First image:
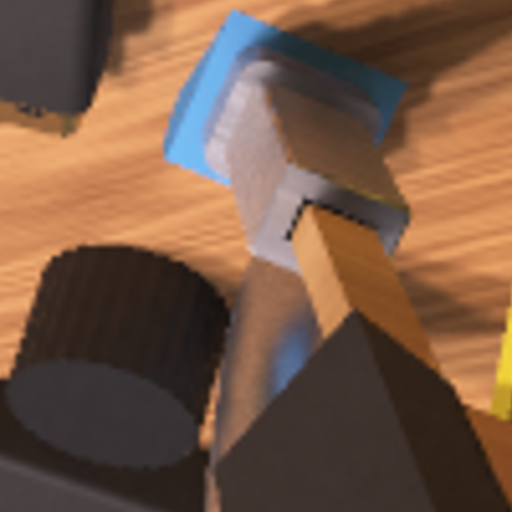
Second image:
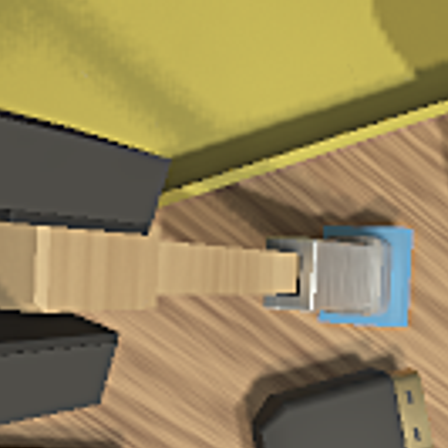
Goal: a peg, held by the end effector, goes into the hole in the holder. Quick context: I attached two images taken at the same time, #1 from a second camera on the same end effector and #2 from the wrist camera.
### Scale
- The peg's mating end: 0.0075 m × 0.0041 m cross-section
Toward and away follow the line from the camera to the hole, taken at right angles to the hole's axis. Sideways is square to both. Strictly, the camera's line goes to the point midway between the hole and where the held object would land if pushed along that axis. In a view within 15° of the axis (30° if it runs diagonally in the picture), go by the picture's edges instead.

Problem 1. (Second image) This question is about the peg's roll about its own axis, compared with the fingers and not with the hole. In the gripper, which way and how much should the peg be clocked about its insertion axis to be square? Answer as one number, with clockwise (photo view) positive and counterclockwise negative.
16°

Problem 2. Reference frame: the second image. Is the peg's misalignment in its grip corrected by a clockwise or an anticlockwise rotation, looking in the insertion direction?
Clockwise
